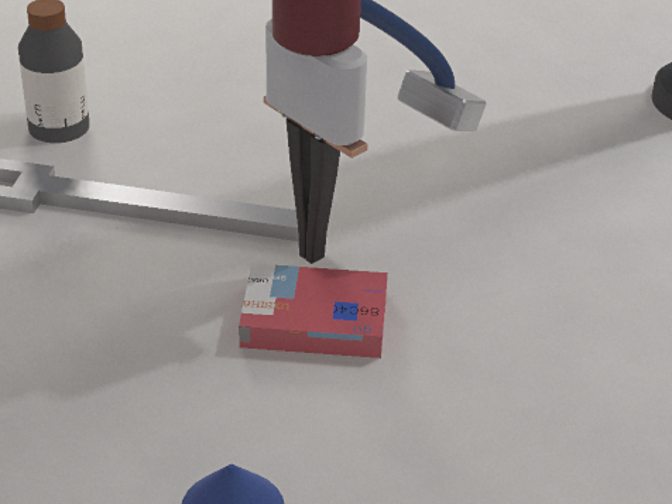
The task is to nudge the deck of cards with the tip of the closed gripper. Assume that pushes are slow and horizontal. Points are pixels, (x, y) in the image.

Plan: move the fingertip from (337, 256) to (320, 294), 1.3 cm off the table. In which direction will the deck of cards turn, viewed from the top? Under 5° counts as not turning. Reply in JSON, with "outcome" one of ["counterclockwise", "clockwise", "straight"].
{"outcome": "straight"}
